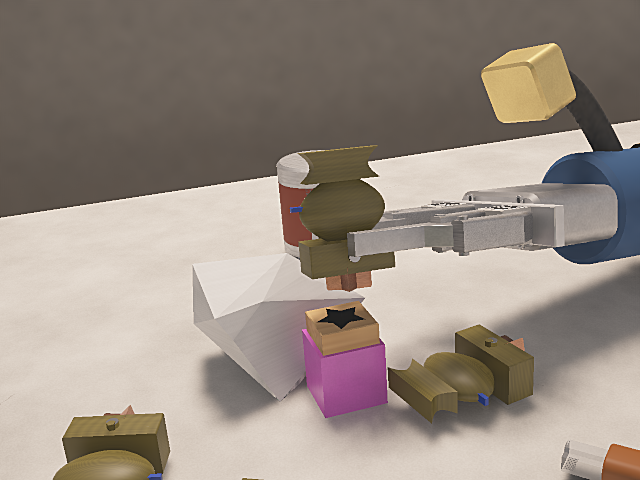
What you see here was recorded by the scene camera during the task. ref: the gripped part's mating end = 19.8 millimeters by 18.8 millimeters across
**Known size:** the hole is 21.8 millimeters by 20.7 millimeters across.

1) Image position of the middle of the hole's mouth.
x=341, y=317
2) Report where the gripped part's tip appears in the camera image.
x=349, y=287
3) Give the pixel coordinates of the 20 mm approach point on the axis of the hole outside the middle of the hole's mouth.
x=338, y=275
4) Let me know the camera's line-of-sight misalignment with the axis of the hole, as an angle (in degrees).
63
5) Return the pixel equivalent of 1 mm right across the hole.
2.3
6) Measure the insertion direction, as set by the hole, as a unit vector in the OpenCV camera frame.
[0.07, 0.93, 0.36]
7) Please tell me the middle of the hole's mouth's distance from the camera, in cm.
34.0 cm
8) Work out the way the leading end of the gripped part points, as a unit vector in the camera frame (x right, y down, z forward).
[0.09, 0.98, 0.15]
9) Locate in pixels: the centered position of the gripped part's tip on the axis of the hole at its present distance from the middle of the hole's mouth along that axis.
x=339, y=289
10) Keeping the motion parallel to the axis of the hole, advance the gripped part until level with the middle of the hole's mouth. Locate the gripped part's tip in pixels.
x=351, y=314
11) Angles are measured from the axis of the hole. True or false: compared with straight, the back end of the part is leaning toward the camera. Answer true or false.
false
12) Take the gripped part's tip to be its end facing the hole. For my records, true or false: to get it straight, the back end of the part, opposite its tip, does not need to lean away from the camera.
True
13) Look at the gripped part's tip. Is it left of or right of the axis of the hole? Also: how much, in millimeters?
4.6 mm right
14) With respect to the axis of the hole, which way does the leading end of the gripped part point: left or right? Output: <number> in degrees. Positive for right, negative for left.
+1
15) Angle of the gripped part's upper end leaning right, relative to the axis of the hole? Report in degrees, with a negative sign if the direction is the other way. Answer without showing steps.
-1
